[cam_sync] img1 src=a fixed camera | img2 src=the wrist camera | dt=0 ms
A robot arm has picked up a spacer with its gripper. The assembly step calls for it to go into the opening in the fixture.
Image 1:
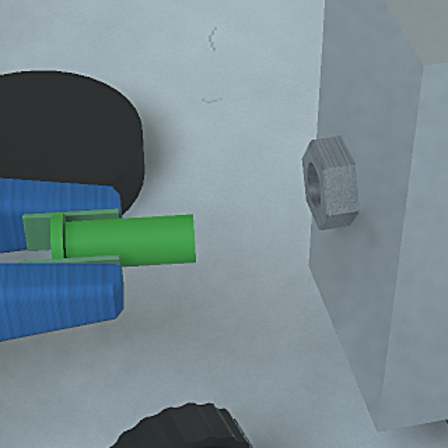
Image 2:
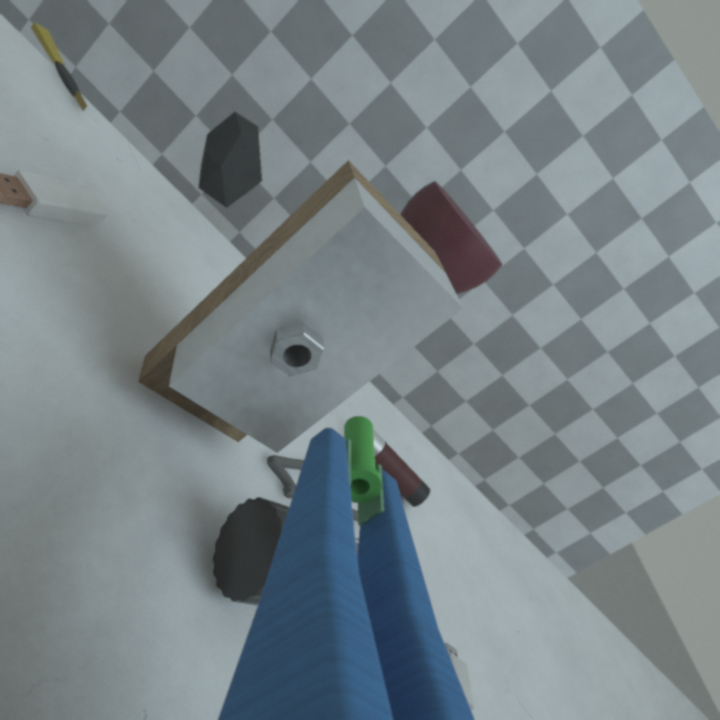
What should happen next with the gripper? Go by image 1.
Tilt the spacer's back end 5 deg down in the image and 8 deg towards the camera, pivoting on its tip. Move the spacer 5.9 mm up in the image and 16.3 mm away from the camera. Then slide it straight in.
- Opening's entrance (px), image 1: (313, 186)
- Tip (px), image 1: (194, 238)
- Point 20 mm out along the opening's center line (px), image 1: (208, 202)
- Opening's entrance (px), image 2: (297, 356)
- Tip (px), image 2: (358, 427)
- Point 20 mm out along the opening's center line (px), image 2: (300, 398)
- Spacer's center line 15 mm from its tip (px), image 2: (358, 462)
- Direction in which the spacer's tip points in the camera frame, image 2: [-0.01, -0.52, 0.86]
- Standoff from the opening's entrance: 26.1 mm
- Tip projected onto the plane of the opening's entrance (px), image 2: (348, 370)
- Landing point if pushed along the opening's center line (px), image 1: (341, 215)
